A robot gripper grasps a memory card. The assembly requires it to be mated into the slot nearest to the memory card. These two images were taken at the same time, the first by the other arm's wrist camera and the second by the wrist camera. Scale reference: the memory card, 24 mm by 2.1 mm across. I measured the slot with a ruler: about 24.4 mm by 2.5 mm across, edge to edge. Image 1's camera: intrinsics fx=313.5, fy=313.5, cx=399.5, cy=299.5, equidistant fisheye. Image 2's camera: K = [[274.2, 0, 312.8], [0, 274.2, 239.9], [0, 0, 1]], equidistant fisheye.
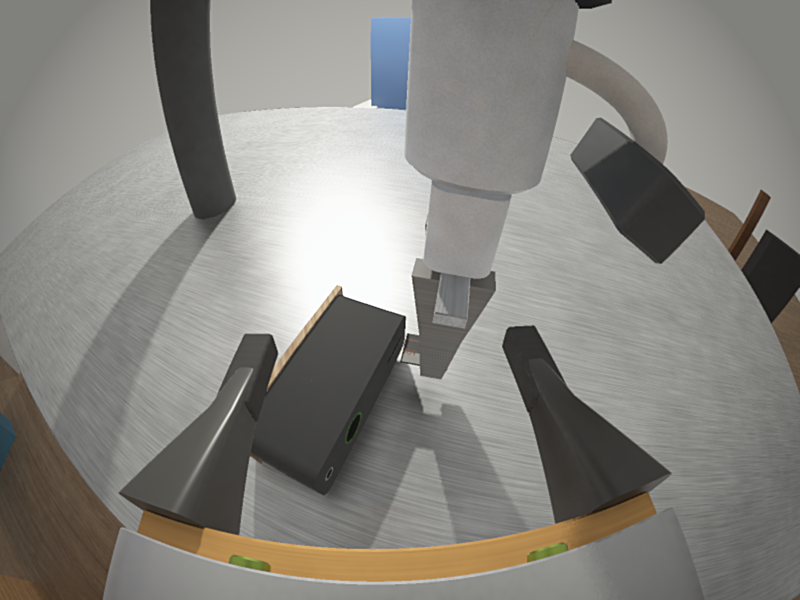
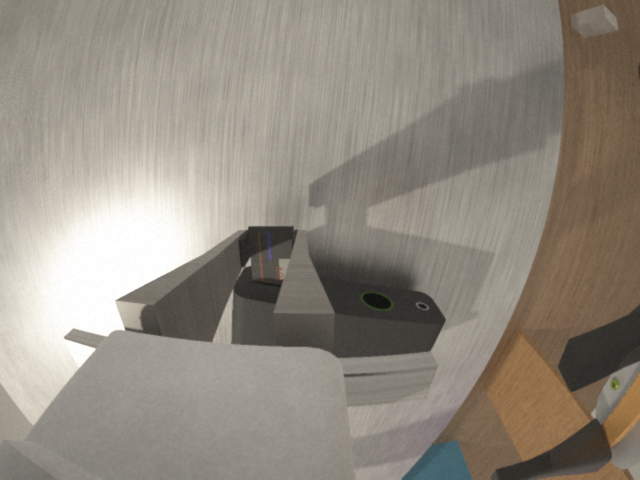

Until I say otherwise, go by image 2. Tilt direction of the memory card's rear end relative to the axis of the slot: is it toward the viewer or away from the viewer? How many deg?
2 degrees away
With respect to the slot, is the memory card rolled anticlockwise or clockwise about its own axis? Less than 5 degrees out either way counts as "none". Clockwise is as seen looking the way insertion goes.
none
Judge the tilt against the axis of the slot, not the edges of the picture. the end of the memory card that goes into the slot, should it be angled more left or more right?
left
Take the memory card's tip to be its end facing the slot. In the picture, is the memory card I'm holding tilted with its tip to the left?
No
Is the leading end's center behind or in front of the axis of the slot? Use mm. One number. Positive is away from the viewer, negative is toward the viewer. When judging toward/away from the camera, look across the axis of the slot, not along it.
-7.7
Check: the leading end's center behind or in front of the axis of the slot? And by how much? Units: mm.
7.7 mm in front
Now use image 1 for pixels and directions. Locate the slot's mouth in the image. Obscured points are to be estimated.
(394,349)
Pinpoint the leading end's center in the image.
(403,347)
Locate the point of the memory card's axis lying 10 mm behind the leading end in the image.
(417,349)
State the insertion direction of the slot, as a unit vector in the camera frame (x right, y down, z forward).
[-0.93, -0.29, 0.25]
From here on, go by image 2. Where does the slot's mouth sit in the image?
(272,284)
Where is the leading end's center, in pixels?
(273,281)
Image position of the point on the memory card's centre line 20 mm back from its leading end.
(271,247)
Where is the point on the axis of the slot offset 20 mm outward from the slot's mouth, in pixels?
(276,254)
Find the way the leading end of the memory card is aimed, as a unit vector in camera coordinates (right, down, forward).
[0.00, 0.95, 0.33]
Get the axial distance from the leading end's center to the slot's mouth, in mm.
6.8
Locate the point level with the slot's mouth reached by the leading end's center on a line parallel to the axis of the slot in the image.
(272,291)
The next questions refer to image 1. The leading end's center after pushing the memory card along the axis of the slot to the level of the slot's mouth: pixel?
(394,344)
